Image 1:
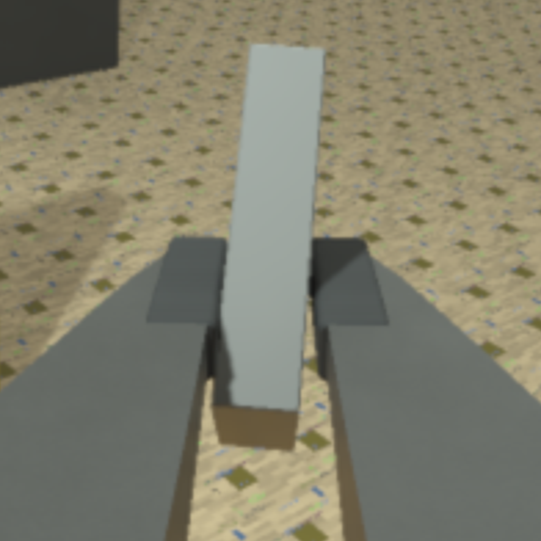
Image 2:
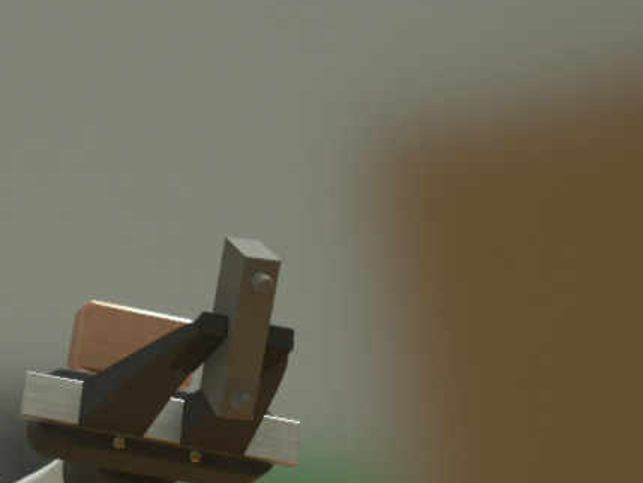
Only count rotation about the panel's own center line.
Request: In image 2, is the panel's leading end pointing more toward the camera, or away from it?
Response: toward

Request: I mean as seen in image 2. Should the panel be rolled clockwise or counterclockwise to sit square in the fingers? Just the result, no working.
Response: clockwise
